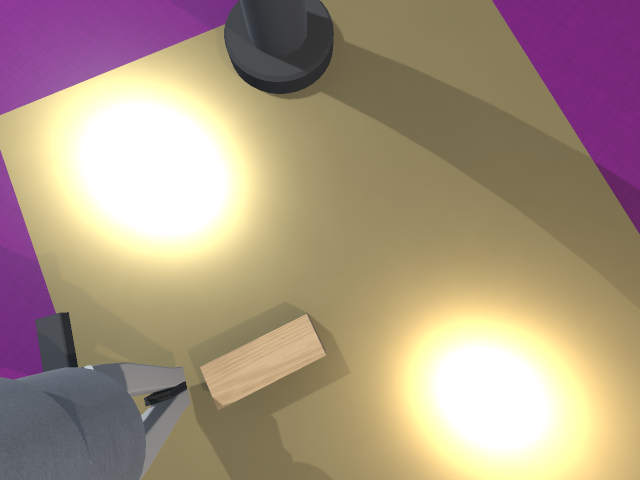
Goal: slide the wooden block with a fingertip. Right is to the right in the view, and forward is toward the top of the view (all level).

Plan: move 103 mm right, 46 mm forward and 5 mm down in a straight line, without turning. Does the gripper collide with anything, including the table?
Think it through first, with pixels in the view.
Path of the gripper's tip: (175, 388) to (328, 318)
Height above the table: 24 mm to 19 mm
After 13 mm, a finger hits the wooden block at (200, 367).
Answer: Yes
